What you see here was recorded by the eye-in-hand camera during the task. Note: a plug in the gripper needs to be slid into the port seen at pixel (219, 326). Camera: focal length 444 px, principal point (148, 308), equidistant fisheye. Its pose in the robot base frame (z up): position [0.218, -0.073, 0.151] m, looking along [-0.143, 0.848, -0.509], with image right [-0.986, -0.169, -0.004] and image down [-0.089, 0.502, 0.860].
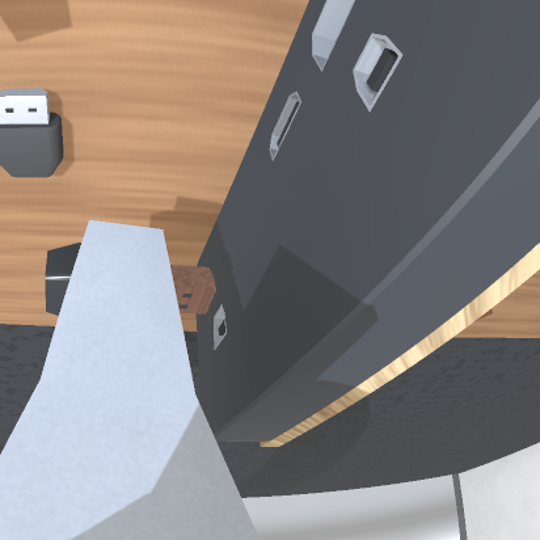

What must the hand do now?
Tilt the plug's back end 3.0 degrees toward the top of the picture, pivoting on its tip. Turn it 8.1 degrees clockwise, as seen from its back end. Shift the plug 8.4 mm toward the bottom of the picture and 19.5 mm to the far side. Then slide it straight in.
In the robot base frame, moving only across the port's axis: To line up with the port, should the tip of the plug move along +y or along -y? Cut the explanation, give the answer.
+y
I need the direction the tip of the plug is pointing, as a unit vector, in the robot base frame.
[-1.00, 0.00, -0.06]
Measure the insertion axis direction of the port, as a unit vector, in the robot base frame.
[-1.00, 0.00, 0.00]
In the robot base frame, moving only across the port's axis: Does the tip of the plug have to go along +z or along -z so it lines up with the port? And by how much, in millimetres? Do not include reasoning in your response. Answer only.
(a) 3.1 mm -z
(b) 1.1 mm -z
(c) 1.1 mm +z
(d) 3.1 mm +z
a
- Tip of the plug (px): (209, 288)
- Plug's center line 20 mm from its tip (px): (114, 284)
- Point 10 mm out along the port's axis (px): (181, 322)
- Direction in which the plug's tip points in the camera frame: [0.98, 0.04, 0.17]
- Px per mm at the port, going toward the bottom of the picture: 3.9
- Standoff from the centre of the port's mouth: 9.2 mm
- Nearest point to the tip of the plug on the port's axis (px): (184, 323)
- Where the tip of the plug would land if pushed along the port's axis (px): (249, 293)
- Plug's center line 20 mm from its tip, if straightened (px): (114, 279)
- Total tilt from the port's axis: 3.5 degrees
